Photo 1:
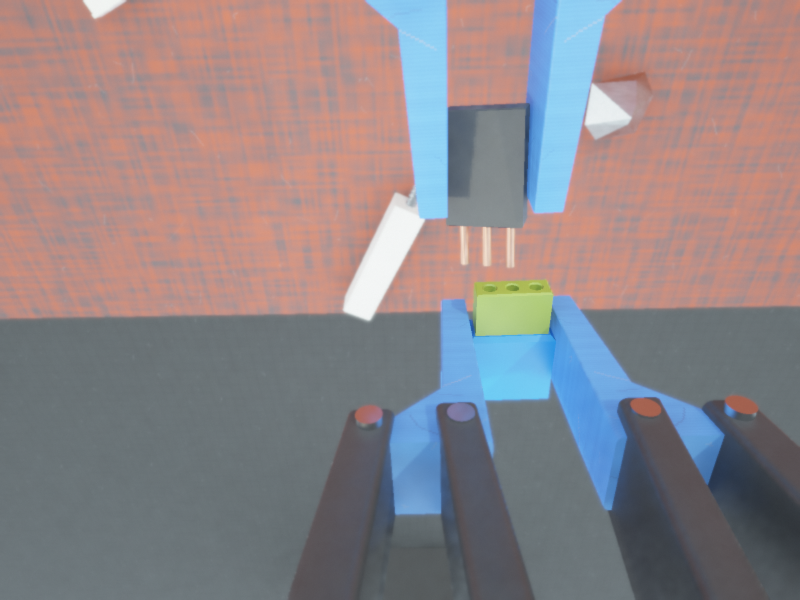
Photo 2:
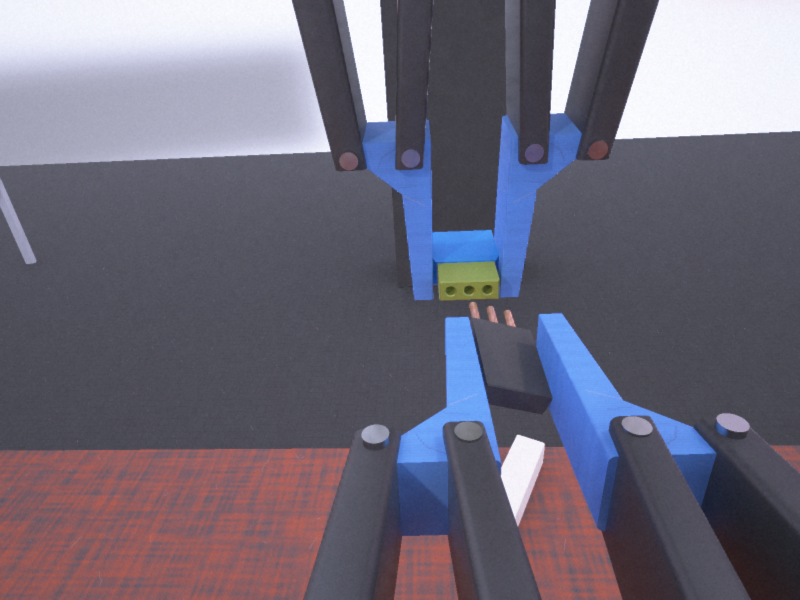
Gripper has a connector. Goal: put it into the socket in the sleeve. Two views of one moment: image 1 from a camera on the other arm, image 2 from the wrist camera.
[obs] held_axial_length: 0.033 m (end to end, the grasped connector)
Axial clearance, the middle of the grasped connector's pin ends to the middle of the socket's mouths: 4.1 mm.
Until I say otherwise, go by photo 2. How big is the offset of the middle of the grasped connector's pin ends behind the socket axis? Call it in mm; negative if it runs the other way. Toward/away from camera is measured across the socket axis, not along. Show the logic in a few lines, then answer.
Photo 2: leading end at (490,308), socket at (469,290)
Photo 1: leading end at (487,264), socket at (512,287)
Let g be the gap along the axis, d the offset away from photo 2's camera, and s the offset to the right in photo 2
s ≈ 4.6 mm
In photo 2 it looks 5.9 mm out along the axis: 0.53 g + 0.85 d - 0.03 s = 5.9
In photo 1 it looks 4.7 mm out along the axis: 0.86 g + 0.47 d - 0.21 s = 4.7
Solving: g = 4.1 mm, d = 4.5 mm
Answer: +4.5

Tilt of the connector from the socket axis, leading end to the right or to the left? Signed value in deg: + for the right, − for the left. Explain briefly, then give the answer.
Leading end at (490,308)
30 mm back along its center line: (512,389)
If it were straight, that would be at (507,381)
The difference has a component of 3.7 px to the right
At about 4.5 px/mm, that's 3.7 / 4.5 = 0.8 mm
Its back end leans asin(0.8 / 30) = 2° that way, so its leading end points to the left
Answer: -2

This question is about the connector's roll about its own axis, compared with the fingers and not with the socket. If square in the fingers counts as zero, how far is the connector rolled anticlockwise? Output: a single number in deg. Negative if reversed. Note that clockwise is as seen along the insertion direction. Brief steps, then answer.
Across its leading end, its midline runs from (469,304) to (510,313)
Square in the fingers, that would run from (468,310) to (511,307)
So it's rolled about 20° clockwise
Answer: -20

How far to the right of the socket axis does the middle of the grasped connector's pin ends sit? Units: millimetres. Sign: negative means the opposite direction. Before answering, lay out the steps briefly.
Leading end at (490,308), socket at (469,290)
Gap along the axis ≈ 4.1 mm
Pushed straight in, it lands at (488,300)
Its miss has a component of 16.5 px to the right
Scale that way ≈ 3.63 px/mm
Offset = 16.5 / 3.63 = 4.5 mm
Answer: +4.5

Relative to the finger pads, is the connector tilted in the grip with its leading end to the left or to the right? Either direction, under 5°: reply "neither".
neither

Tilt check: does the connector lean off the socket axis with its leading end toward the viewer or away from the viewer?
toward

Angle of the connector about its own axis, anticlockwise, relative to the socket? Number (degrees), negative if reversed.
-20

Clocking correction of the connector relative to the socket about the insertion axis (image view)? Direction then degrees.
CCW 20 deg
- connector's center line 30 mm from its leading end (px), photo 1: (485,125)
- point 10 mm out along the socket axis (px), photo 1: (516,246)
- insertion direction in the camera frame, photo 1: [0.05, 0.85, 0.53]
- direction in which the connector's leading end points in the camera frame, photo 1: [0.09, 0.88, 0.46]
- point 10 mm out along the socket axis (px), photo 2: (472,310)
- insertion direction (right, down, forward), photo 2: [0.02, -0.53, 0.85]
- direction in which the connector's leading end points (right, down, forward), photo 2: [-0.03, -0.59, 0.80]
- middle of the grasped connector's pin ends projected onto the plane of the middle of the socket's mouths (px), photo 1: (486,280)
